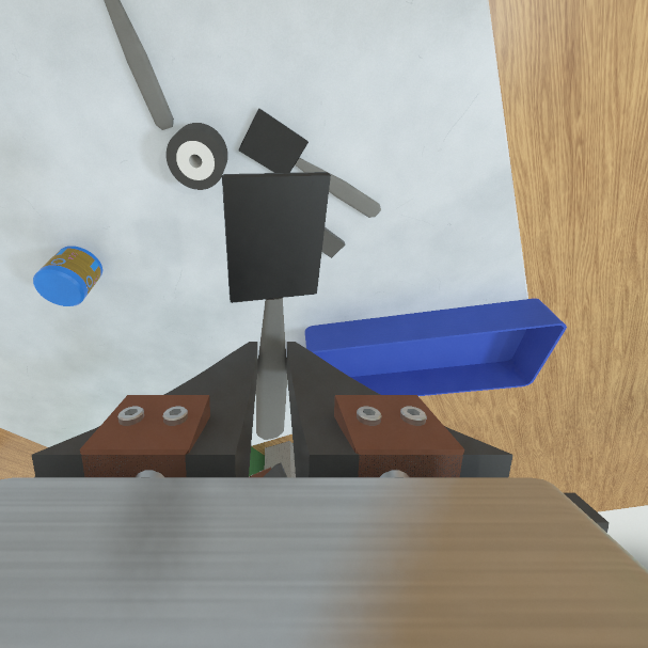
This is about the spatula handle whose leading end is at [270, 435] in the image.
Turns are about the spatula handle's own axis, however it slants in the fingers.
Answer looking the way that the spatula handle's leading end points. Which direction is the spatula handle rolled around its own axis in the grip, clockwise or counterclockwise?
counterclockwise

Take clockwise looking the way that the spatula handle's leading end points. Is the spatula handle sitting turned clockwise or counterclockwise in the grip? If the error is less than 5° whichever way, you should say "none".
counterclockwise

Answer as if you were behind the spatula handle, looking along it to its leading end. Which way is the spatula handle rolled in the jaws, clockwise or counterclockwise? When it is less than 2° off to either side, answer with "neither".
counterclockwise

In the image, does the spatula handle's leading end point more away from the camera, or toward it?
away

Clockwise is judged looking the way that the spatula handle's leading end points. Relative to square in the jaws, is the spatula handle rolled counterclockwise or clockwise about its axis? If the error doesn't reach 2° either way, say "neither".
counterclockwise
